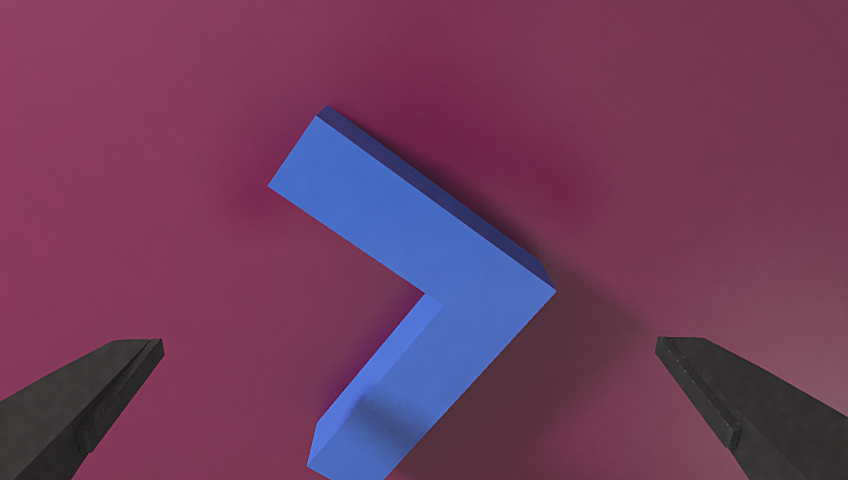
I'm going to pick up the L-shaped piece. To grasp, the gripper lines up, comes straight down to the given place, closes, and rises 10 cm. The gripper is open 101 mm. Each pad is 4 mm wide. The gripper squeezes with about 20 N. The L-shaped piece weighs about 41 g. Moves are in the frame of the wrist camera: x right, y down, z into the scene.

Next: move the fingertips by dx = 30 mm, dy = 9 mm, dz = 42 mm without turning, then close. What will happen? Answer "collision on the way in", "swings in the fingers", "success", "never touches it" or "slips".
success

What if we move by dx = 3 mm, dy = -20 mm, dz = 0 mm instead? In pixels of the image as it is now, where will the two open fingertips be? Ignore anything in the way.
(178, 249) and (669, 248)

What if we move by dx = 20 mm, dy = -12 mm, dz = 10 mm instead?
(273, 285) and (725, 284)

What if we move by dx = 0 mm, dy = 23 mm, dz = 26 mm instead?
(211, 417) and (613, 414)

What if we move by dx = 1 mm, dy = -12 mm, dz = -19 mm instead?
(121, 298) and (705, 297)

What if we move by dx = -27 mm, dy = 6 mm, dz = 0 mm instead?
(30, 375) and (524, 372)
